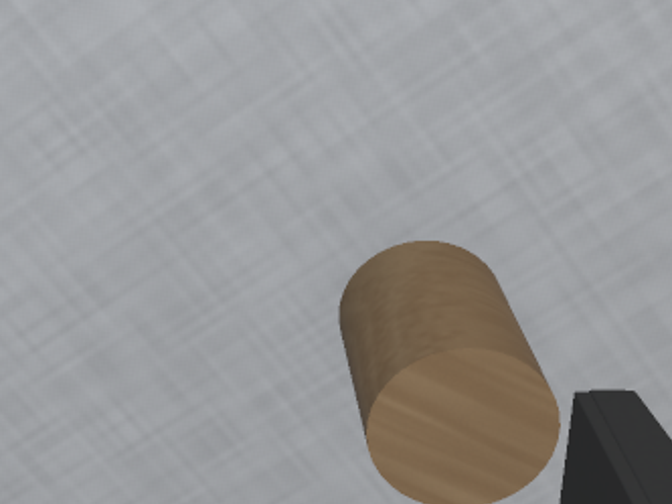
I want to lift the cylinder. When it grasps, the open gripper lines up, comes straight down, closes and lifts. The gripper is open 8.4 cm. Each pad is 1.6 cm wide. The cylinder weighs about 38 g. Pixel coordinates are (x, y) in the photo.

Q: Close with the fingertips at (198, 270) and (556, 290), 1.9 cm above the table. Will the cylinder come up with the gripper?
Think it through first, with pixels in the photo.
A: Way in: clear.
The fingers overlap it by 2.7 cm from their tips.
They meet a corner or a slope.
That's too steep for friction to hold.
Answer: No.
